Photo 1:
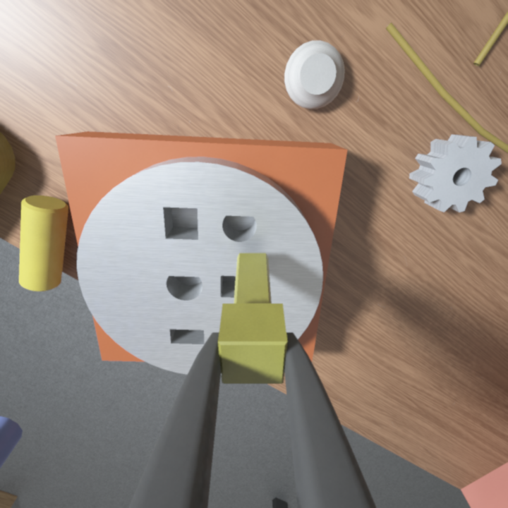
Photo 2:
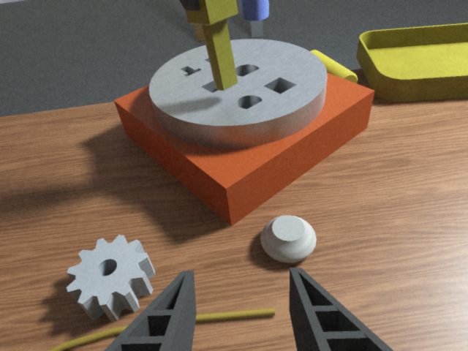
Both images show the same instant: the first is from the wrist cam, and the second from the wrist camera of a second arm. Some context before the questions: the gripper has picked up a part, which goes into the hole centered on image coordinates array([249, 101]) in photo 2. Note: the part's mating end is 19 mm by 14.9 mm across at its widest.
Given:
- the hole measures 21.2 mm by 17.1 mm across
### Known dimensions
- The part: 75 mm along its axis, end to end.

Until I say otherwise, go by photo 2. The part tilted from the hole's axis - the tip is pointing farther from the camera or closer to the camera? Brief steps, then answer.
Tip at (226, 85)
50 mm back along its center line: (213, 21)
If it were straight, that would be at (219, 23)
The difference has a component of 3.0 px farther from the camera
At about 0.49 px/mm, that's 3.0 / 0.49 = 6.1 mm
Its rear end leans asin(6.1 / 50) = 7° that way, so its tip points closer to the camera
Final answer: closer

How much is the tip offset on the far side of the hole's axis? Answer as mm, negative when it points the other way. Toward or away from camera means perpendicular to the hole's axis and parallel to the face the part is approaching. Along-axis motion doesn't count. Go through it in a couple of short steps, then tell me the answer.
Photo 2: tip at (226, 85), hole at (249, 101)
Photo 1: tip at (252, 259), hole at (239, 226)
Let g be the gap along the axis, d the offset away from photo 2's camera, and s the offset to the right in photo 2
s ≈ -17.4 mm
In photo 2 it looks 14.3 mm out along the axis: 0.86 g + 0.52 d + 0.02 s = 14.3
In photo 1 it looks 9.6 mm across the axis (right is positive): -0.58 d - 0.81 s = 9.6
Solving: g = 12.3 mm, d = 7.7 mm
Final answer: 7.7

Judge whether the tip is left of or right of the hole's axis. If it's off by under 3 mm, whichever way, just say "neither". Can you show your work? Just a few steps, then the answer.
Tip at (226, 85), hole at (249, 101)
Gap along the axis ≈ 12.4 mm
Pushed straight in, it lands at (228, 99)
Its miss has a component of 20.9 px left
Scale that way ≈ 1.2 px/mm
Offset = 20.9 / 1.2 = 17.4 mm
Final answer: left

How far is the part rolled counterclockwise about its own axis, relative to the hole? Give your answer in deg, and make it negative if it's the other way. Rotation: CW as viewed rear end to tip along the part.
3
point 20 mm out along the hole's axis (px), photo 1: (238, 238)
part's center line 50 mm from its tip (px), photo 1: (252, 320)
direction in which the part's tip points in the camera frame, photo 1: [0.00, -0.56, 0.83]
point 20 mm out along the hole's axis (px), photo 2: (248, 79)
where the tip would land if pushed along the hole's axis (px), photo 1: (252, 251)
